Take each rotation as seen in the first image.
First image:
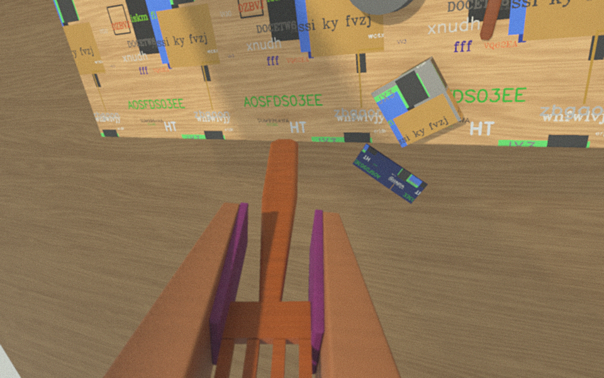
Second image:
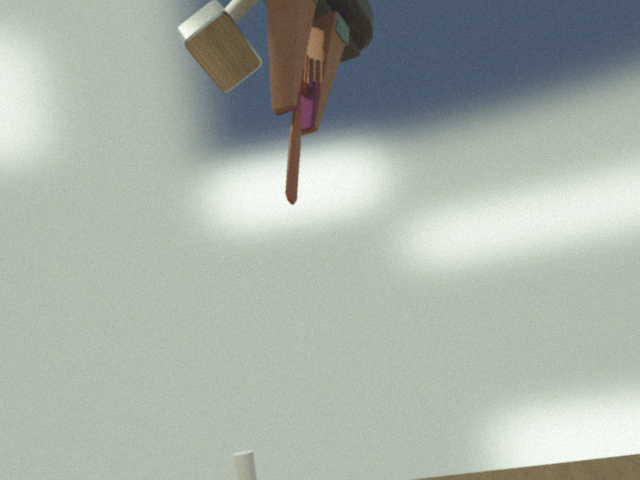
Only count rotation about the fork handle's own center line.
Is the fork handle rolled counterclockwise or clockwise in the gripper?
Counterclockwise
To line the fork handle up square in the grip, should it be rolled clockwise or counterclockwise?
Clockwise
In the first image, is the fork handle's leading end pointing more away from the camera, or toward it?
Away
